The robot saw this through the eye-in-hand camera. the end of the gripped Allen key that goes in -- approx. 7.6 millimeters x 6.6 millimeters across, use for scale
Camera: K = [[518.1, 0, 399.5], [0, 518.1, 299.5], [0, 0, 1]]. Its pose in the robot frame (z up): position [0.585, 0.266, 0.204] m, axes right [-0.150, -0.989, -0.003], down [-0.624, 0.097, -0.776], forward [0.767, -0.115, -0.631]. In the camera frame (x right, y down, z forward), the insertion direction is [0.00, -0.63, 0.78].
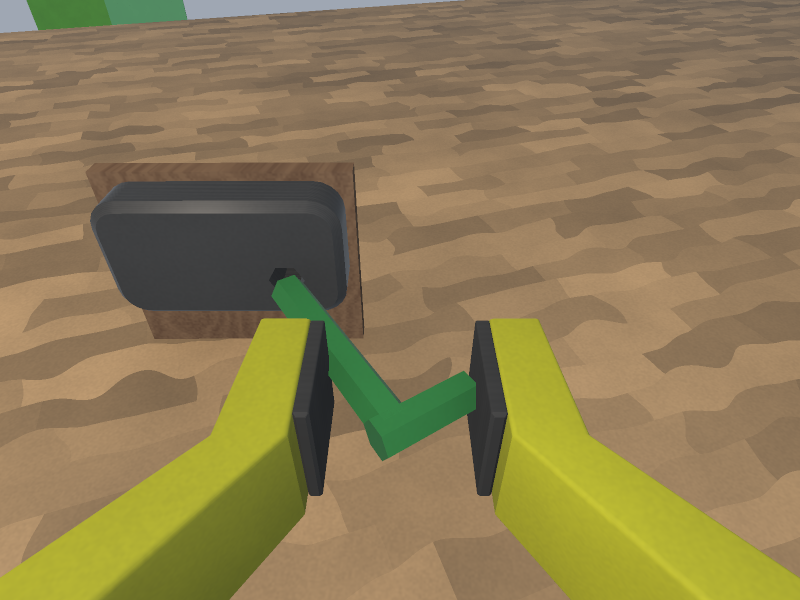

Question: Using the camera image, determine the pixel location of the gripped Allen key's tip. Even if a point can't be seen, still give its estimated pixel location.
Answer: (287, 288)
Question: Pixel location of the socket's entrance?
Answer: (286, 280)
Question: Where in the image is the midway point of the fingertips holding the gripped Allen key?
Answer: (399, 362)
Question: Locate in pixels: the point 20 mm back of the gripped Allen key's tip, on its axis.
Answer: (330, 344)
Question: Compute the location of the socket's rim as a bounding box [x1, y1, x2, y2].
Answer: [269, 267, 303, 292]
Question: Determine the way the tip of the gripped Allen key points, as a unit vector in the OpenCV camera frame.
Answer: [-0.55, -0.54, 0.64]
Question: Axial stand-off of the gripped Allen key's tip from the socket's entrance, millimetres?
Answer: 3.0 mm
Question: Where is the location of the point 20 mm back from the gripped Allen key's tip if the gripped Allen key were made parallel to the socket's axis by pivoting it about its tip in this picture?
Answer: (268, 355)
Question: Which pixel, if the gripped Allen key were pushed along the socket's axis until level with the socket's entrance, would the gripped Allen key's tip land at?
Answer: (289, 280)
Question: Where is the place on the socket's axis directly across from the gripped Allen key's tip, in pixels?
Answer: (284, 289)
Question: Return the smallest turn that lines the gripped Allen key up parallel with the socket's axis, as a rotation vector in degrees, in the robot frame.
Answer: [0, 1, -33]
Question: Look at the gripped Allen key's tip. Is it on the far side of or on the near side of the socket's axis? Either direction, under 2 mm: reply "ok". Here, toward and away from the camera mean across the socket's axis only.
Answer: ok
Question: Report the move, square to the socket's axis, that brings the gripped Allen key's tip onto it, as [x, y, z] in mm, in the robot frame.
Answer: [0.1, 0.6, -0.1]
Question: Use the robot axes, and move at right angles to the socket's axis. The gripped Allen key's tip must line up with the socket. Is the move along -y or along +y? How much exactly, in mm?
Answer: 0.6 mm +y
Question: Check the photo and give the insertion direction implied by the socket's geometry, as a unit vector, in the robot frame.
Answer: [0.99, -0.15, 0.00]
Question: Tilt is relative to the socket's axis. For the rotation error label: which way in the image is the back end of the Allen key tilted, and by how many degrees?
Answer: Right, 31°
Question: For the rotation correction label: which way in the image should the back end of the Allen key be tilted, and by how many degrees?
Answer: Left, 31°
